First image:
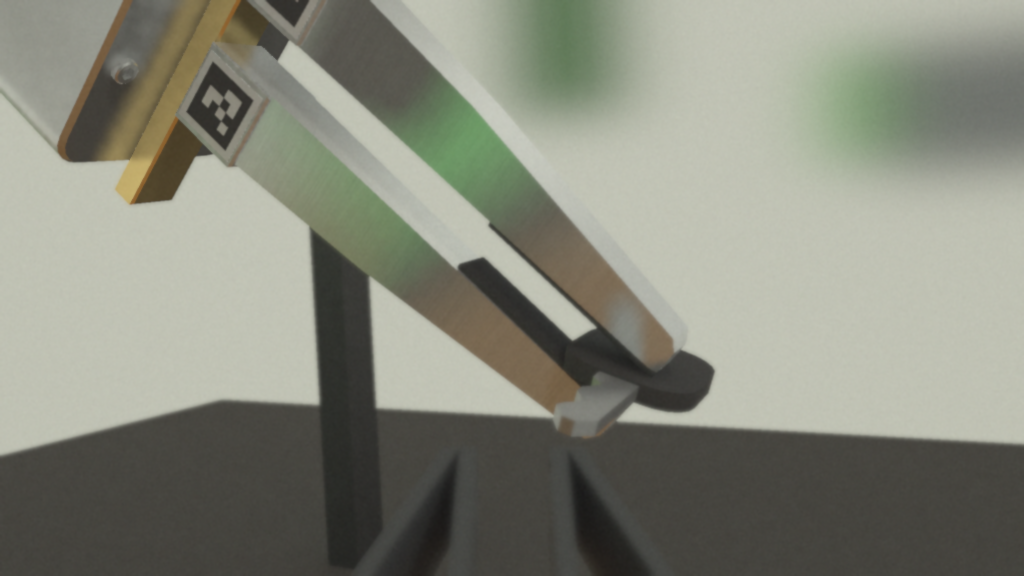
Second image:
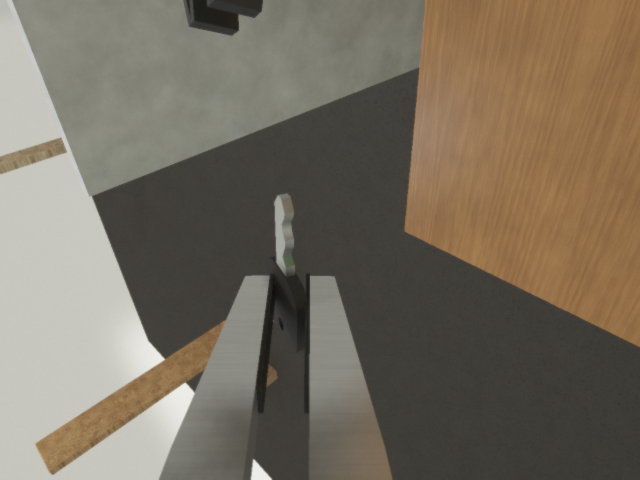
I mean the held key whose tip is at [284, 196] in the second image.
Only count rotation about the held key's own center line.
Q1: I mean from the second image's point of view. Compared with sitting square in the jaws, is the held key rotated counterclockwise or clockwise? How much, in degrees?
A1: counterclockwise, 24°

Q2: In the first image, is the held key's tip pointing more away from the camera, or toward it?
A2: toward
